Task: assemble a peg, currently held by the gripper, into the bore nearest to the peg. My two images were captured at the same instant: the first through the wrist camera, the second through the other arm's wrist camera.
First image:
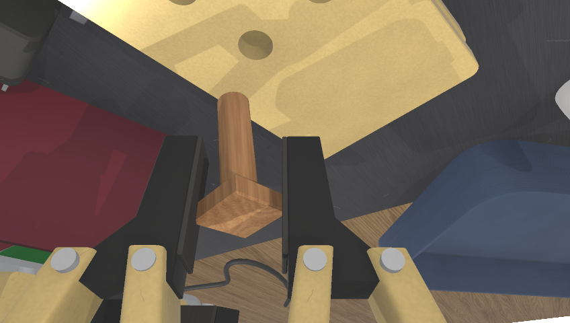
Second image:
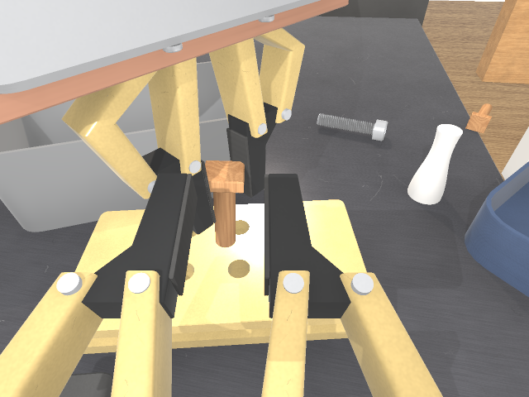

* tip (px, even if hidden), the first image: [233, 102]
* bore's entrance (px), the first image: [255, 45]
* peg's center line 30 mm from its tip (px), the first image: [239, 184]
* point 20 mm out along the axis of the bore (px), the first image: [252, 85]
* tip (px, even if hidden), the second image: [225, 241]
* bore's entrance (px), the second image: [239, 268]
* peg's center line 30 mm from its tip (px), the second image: [224, 190]
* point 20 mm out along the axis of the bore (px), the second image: [235, 245]
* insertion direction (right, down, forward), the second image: [0.02, 0.74, 0.67]
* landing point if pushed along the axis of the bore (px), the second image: [231, 274]
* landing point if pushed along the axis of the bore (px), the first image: [239, 45]
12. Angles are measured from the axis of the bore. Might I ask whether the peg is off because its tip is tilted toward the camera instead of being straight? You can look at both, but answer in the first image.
No
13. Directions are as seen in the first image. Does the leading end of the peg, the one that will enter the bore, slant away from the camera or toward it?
away
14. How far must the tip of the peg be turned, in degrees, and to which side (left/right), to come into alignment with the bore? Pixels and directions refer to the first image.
7 degrees, right
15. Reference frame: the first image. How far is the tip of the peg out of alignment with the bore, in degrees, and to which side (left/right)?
7 degrees, left
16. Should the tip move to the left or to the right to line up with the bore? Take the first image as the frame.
right
